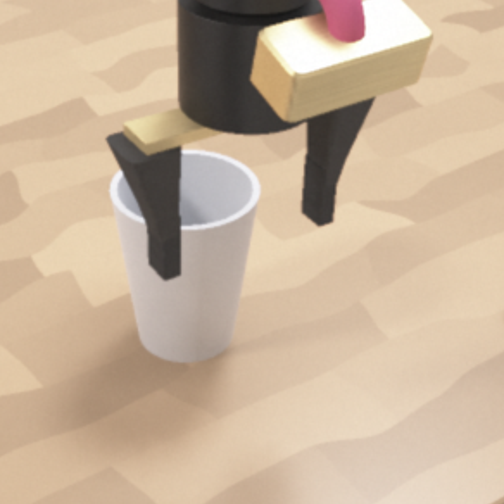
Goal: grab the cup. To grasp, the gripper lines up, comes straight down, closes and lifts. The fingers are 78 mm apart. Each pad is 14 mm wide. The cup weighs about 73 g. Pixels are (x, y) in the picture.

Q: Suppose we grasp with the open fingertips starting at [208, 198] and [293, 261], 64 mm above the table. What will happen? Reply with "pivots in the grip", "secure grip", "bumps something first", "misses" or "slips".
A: slips
